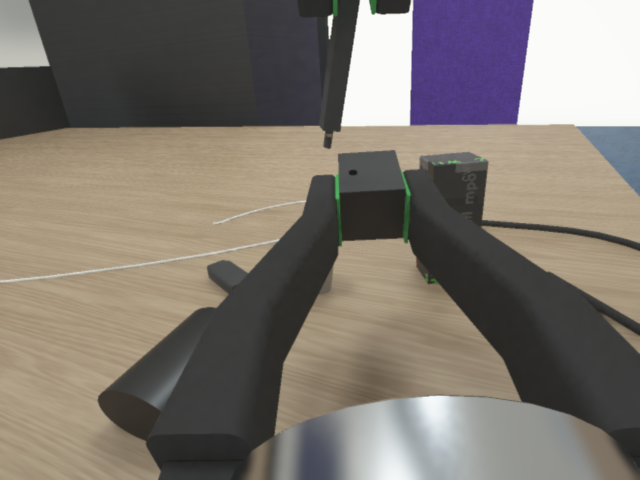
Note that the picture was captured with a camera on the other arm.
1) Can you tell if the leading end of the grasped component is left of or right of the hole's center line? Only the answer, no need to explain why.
left
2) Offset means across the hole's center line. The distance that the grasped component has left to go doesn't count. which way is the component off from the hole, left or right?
left
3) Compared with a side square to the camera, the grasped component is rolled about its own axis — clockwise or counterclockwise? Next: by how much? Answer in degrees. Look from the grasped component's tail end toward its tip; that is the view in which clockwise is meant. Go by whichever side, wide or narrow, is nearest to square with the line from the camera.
Can't tell exactly from this view: probably between 2° counterclockwise and 46° counterclockwise. A closer look or another angle would help.
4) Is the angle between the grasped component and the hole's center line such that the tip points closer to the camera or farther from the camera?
closer
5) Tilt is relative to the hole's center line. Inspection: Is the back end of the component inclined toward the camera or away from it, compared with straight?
The back end is inclined 9° away from the camera.
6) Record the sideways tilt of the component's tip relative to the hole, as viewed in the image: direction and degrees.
Left, 11°
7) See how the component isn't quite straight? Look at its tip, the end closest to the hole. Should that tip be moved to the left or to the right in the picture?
Right
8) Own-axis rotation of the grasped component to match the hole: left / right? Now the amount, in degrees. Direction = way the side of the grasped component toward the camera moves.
Hard to tell from this view: probably between 24° left and 20° right. I'd look again from closer, or from another side.
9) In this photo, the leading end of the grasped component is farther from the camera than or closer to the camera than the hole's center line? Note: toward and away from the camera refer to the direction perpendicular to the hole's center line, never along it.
closer
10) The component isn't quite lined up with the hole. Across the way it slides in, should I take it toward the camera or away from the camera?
away
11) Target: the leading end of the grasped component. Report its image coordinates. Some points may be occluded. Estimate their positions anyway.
(327, 147)
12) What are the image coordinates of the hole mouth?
(353, 172)
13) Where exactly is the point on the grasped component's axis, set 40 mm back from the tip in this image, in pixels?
(344, 18)
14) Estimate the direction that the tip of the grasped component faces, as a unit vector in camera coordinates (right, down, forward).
[-0.12, 0.85, 0.51]
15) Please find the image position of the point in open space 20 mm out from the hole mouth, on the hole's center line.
(351, 121)
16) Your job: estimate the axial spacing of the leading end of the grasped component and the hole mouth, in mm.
12 mm
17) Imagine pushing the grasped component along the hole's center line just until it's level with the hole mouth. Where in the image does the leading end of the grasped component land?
(329, 177)
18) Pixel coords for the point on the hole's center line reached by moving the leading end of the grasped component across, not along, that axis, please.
(352, 142)
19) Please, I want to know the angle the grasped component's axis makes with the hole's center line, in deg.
14°
